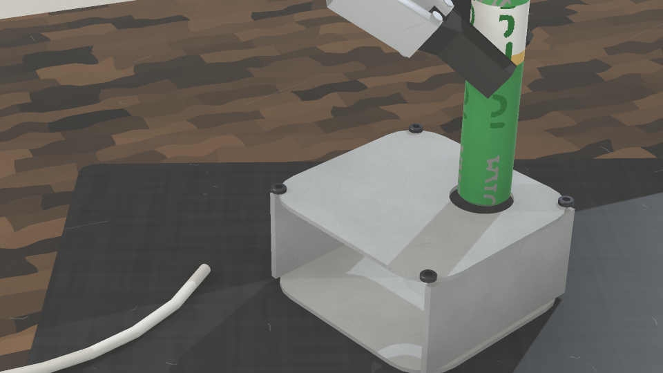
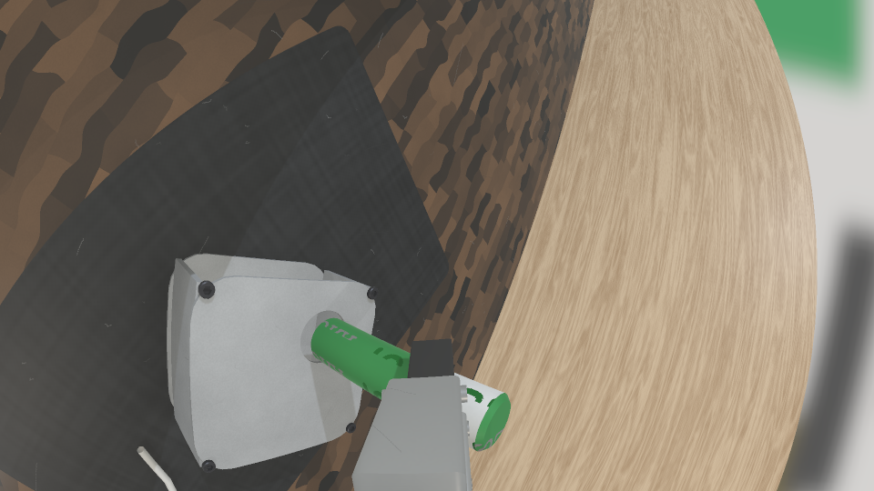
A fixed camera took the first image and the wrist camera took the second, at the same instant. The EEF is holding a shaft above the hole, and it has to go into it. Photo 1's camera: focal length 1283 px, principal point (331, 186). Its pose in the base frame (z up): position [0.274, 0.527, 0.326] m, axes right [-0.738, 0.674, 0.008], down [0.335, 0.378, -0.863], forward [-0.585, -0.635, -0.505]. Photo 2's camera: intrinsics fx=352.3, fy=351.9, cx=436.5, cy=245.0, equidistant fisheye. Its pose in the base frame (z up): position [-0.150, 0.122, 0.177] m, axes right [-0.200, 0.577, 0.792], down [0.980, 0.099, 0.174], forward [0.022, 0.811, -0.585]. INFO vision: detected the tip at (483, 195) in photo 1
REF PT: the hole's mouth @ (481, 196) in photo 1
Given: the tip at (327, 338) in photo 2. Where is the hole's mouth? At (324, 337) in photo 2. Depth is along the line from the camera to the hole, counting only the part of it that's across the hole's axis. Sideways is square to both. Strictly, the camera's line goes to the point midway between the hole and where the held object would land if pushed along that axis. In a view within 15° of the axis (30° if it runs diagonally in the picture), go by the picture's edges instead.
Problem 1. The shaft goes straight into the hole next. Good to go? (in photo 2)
Yes. It's lined up and straight, so push it straight in.
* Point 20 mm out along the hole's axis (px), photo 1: (484, 155)
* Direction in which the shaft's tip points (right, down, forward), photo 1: [-0.02, 0.86, 0.50]
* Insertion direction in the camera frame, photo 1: [-0.01, 0.86, 0.50]
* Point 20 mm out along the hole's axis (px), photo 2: (349, 352)
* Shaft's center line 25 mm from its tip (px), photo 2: (361, 358)
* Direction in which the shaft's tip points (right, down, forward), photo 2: [-0.80, -0.17, 0.58]
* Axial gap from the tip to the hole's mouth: 1.5 mm
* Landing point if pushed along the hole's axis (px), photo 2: (325, 337)
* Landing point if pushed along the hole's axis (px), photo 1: (483, 198)
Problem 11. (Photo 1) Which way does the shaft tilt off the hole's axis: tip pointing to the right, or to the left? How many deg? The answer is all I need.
0°
